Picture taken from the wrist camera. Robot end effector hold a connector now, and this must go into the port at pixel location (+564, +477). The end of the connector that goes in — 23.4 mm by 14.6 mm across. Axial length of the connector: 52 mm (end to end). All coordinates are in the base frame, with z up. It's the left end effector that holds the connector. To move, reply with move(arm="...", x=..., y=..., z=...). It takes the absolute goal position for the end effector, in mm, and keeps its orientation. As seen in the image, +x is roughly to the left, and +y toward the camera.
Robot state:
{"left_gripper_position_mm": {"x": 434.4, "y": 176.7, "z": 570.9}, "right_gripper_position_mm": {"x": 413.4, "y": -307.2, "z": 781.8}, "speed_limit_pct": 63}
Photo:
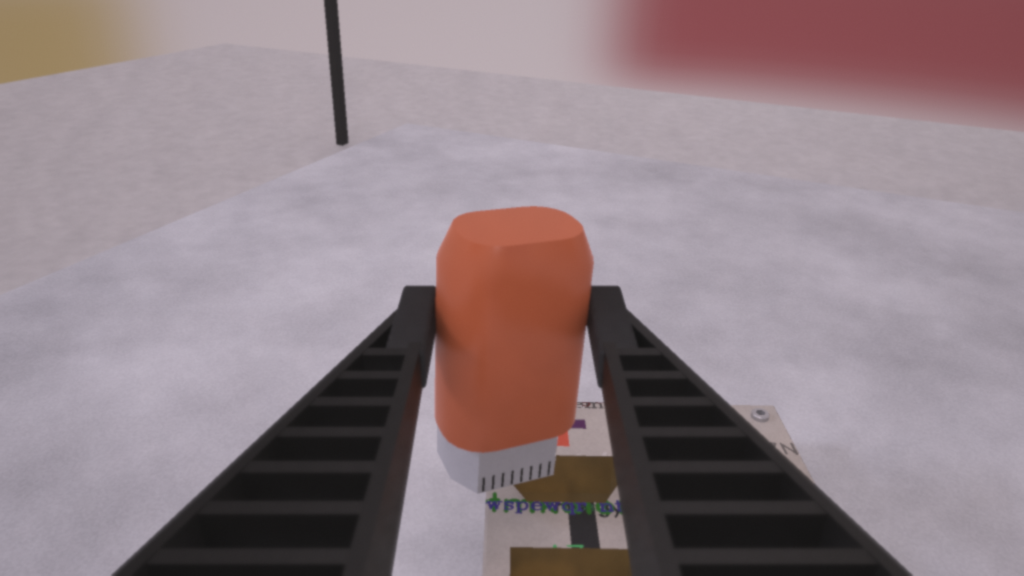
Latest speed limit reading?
63%
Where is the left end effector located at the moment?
{"x": 434.4, "y": 176.7, "z": 570.9}
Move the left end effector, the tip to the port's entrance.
move(arm="left", x=419.8, y=170.3, z=559.9)
